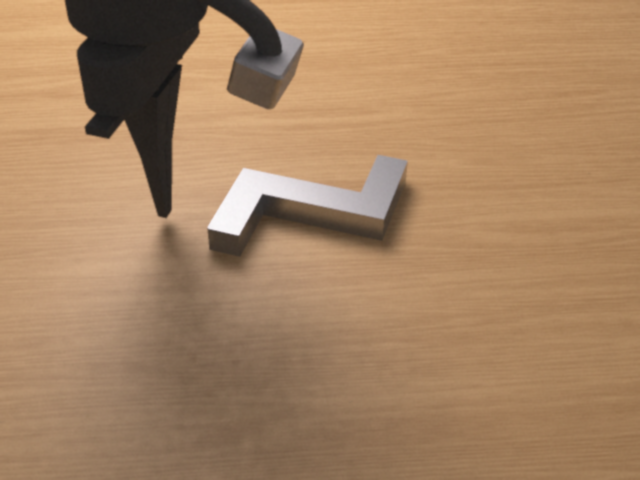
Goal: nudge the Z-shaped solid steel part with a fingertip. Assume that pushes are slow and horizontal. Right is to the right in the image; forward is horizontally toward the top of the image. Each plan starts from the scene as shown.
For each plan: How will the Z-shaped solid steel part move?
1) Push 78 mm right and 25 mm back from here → It slides, and turns counterclockwise by about 20° (seen from above).
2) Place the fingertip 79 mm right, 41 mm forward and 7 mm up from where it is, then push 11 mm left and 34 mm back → It slides, and turns counterclockwise by about 20° (seen from above).
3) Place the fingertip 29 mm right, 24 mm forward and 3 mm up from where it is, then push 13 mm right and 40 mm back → It slides, and turns counterclockwise by about 10° (seen from above).
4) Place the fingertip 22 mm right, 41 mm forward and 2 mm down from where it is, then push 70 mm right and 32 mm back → It slides along with almost no turn.
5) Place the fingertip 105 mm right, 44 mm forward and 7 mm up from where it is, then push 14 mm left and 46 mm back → It slides along with almost no turn.
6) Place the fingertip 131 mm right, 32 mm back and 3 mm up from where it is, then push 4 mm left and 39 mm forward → It slides, and turns counterclockwise by about 20° (seen from above).
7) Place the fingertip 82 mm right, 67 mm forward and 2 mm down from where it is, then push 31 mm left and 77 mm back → It slides, and turns counterclockwise by about 35° (seen from above).
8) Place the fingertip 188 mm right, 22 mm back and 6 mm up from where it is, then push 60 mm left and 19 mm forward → It slides along with almost no turn.
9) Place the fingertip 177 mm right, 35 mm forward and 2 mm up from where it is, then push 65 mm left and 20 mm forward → It slides, and turns counterclockwise by about 25° (seen from above).
